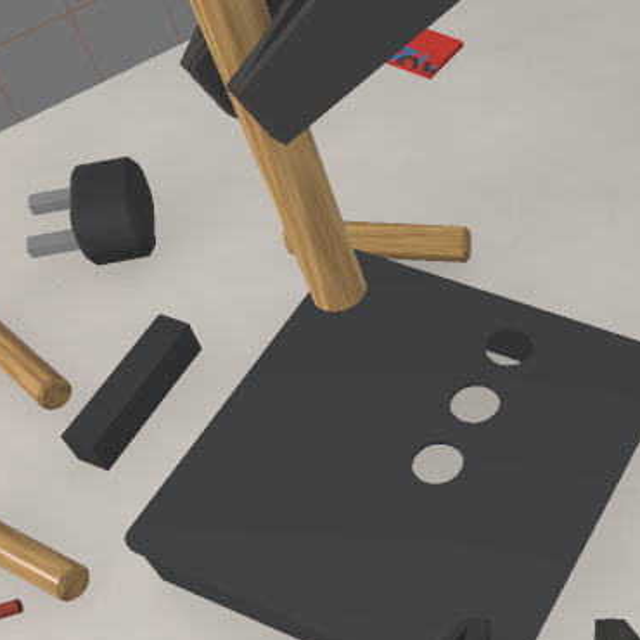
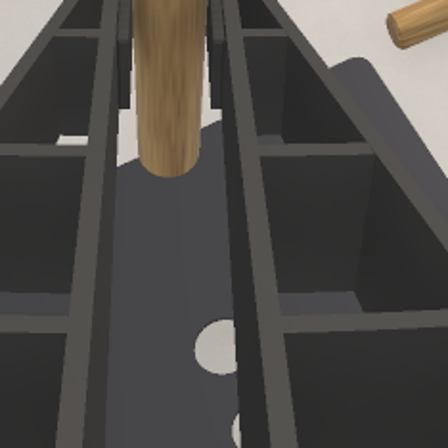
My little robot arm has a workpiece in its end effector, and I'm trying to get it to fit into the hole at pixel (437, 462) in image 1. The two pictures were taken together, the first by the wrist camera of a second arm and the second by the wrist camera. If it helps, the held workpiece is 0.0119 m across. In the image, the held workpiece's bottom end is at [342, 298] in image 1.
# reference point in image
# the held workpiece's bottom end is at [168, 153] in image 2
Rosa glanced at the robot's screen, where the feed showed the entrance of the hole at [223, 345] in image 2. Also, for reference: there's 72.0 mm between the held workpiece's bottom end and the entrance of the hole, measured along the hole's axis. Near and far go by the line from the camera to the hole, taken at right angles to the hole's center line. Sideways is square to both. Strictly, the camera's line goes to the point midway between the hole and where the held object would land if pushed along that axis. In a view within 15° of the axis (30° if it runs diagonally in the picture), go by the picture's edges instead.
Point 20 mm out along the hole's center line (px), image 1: [427, 418]
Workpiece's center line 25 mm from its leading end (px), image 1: [300, 191]
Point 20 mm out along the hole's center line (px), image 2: [209, 315]
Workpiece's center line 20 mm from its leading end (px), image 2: [169, 98]
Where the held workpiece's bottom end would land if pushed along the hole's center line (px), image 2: [227, 296]
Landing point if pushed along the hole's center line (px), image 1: [399, 485]
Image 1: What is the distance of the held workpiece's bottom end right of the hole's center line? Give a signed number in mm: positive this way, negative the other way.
-12.3
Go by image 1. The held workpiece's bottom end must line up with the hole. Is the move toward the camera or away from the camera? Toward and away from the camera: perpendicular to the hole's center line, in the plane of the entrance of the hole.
Away
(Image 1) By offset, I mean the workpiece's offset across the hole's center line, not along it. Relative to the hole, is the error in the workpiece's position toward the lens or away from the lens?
Toward the lens
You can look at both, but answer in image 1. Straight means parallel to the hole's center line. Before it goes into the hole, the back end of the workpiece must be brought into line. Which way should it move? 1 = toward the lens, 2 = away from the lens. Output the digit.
1
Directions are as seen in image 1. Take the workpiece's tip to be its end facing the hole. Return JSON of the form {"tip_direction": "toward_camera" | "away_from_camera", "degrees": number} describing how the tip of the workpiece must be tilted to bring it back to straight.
{"tip_direction": "away_from_camera", "degrees": 11.4}
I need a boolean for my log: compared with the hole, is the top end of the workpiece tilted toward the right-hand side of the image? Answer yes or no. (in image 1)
no
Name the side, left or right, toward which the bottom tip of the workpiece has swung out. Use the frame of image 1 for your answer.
right
